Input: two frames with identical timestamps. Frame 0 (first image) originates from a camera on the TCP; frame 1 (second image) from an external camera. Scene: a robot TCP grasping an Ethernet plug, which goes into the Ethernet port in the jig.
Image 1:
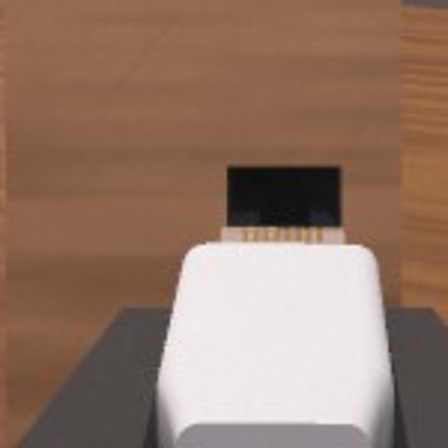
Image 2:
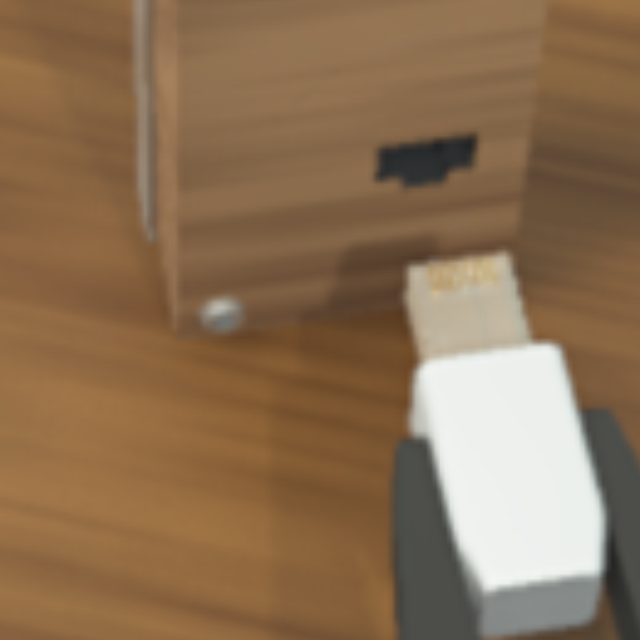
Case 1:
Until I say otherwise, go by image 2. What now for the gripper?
It's lined up and straight, so guide it straight in.
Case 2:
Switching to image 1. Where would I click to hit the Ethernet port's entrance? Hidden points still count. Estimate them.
x=284, y=199
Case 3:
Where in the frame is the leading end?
x=283, y=261
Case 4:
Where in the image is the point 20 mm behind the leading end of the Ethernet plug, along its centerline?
x=279, y=353
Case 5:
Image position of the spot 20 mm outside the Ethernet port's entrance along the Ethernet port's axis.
x=282, y=272
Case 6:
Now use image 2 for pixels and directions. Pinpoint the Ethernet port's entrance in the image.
x=426, y=157
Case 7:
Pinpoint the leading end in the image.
x=456, y=275
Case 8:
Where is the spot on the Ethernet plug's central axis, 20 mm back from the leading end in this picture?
x=493, y=422
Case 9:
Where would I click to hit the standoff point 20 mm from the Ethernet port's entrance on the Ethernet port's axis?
x=462, y=297
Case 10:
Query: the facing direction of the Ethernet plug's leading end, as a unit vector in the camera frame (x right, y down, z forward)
[-0.19, -0.76, 0.62]
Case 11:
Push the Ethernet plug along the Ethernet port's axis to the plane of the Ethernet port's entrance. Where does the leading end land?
x=426, y=158
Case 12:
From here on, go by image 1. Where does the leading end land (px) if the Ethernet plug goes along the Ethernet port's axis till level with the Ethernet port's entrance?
x=284, y=201
